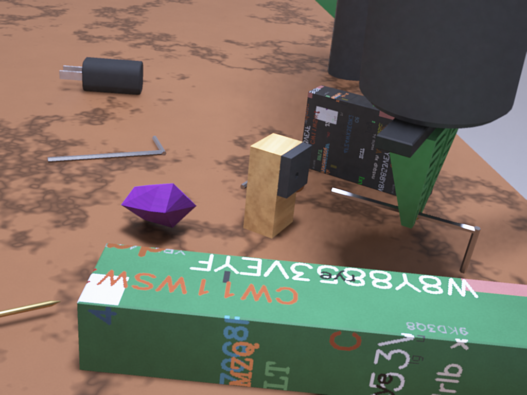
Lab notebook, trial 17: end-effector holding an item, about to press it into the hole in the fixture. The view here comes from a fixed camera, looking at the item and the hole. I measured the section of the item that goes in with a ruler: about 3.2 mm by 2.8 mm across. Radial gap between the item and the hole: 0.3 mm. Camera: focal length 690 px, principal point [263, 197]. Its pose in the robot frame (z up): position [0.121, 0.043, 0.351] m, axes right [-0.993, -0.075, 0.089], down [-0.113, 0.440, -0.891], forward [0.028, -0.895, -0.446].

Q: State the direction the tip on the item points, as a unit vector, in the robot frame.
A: [0.96, -0.26, 0.05]
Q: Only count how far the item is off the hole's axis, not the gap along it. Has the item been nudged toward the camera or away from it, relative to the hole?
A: Away from it
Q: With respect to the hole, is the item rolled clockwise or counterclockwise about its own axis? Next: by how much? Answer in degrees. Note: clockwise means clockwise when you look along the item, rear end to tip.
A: Can't tell exactly from this view: somewhere between 56° clockwise and 14° counterclockwise. A closer look or another angle would help.
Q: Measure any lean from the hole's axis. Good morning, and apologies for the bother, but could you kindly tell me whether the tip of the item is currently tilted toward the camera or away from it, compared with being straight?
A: Toward
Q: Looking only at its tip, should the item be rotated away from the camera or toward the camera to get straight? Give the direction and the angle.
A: Away from the camera, 11°
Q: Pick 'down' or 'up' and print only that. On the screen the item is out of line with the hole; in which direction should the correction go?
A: up
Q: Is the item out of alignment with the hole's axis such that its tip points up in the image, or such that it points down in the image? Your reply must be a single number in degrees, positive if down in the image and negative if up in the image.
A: 2
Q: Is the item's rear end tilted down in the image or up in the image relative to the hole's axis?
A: Up
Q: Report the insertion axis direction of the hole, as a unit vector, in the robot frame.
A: [0.90, -0.43, 0.00]
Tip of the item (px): [331, 190]
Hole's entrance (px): [296, 175]
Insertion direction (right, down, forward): [-0.86, -0.29, 0.41]
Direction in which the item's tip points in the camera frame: [-0.93, -0.27, 0.24]
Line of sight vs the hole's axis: 68°
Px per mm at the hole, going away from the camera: 0.8
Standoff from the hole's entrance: 19 mm
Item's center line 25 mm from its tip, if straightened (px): [380, 206]
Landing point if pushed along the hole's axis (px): [297, 179]
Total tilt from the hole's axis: 11°
